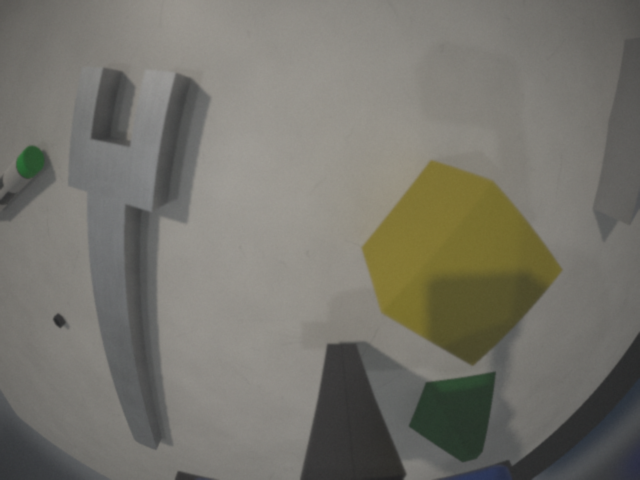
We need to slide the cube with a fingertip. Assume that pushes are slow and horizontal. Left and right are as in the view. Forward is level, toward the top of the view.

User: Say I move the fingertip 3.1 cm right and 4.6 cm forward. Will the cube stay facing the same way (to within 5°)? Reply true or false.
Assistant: true

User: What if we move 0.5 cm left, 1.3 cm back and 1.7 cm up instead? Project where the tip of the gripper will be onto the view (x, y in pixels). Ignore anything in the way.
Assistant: (329, 395)

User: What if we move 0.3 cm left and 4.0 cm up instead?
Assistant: (336, 421)

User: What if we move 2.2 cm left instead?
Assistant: (296, 354)

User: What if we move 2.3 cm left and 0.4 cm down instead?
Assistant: (295, 348)

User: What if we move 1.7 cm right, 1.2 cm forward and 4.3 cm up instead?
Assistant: (393, 407)
